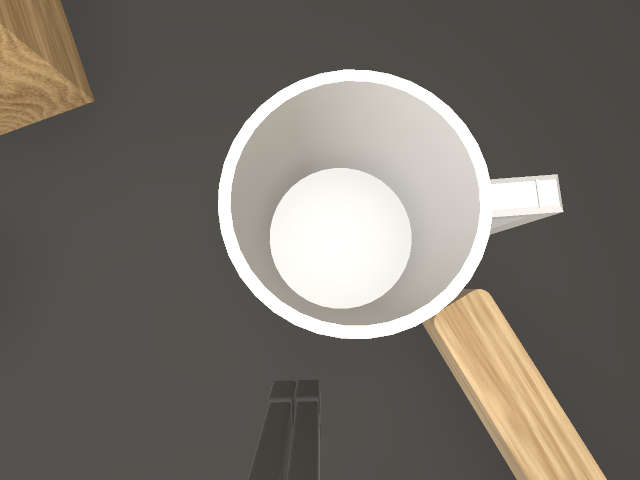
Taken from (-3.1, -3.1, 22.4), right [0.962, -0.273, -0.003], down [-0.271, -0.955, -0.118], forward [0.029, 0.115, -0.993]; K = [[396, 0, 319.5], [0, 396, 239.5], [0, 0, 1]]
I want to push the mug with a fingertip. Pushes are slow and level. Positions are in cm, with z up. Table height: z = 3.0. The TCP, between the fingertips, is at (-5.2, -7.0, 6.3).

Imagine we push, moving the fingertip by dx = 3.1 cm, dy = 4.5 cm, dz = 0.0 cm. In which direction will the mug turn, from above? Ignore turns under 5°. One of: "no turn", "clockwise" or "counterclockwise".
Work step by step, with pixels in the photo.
The push goes from (296, 399) to (341, 267).
In the photo, it goes mostly up.
The center of mass is at (359, 225).
The push's line passes through the center of mass.
Pushing up, through the center of mass, slides it with almost no turn.
Answer: no turn
